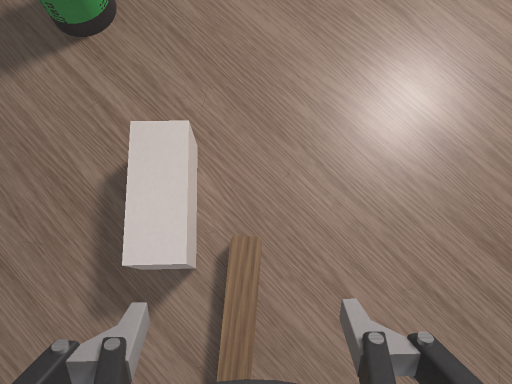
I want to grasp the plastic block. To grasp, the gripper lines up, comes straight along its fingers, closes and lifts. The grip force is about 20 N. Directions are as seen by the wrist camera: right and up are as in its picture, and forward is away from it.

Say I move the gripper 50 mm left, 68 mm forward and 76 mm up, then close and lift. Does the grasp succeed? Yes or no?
No

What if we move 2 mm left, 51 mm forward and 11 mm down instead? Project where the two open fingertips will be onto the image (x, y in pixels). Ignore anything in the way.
(174, 302) and (314, 300)

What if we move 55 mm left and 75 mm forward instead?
(85, 269) and (210, 267)

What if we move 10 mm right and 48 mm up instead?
(177, 177) and (369, 175)

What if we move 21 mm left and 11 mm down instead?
(89, 345) and (282, 341)
